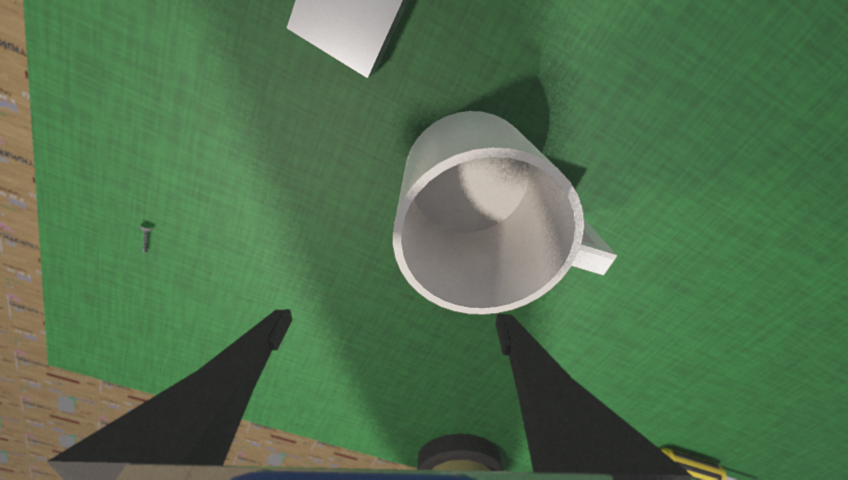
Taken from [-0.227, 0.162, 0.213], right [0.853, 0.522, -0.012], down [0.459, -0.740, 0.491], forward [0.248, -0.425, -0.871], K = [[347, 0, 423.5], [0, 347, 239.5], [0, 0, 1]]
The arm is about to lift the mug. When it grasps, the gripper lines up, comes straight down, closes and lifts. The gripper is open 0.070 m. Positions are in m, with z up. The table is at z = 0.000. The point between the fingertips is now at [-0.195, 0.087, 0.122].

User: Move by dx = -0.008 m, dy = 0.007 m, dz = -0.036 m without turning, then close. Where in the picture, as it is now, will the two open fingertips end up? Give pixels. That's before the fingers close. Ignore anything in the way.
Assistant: [309, 238] and [476, 242]

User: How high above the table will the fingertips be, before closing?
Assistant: 0.087 m

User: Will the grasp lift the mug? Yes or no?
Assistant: No

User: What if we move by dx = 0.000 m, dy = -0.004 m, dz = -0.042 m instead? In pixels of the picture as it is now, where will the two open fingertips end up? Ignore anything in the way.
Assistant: [320, 257] and [475, 260]

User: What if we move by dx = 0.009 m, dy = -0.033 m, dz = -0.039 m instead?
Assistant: [311, 310] and [455, 313]

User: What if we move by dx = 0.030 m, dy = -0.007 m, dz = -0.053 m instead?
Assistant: [379, 277] and [517, 280]

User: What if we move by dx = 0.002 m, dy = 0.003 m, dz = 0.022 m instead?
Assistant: [275, 363] and [521, 368]
